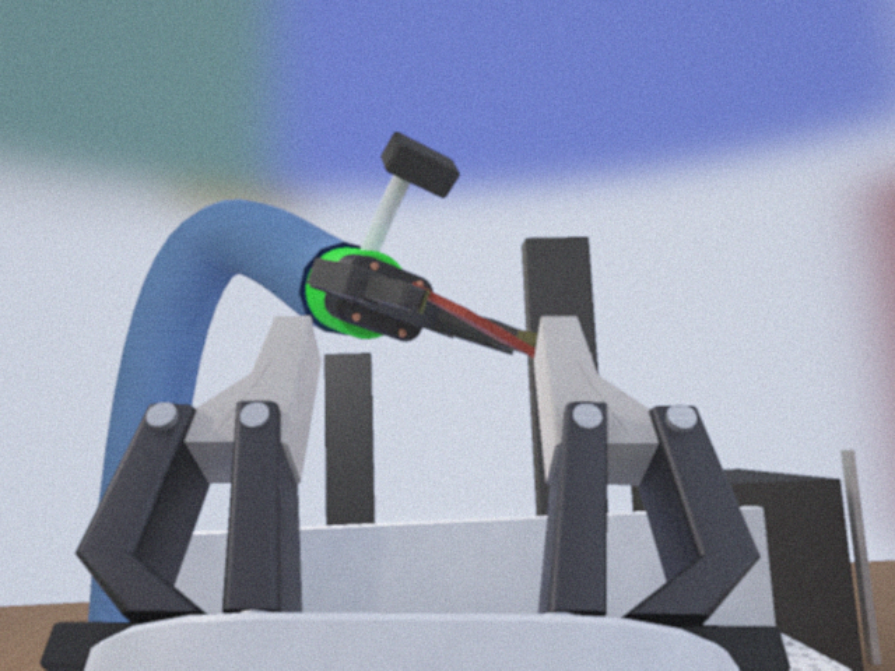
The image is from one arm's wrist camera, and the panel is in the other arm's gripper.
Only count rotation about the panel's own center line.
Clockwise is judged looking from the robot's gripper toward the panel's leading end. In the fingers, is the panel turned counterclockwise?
Yes
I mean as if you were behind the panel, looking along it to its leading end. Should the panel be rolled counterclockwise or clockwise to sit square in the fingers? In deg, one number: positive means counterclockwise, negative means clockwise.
-8
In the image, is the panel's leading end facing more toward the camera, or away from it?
Toward
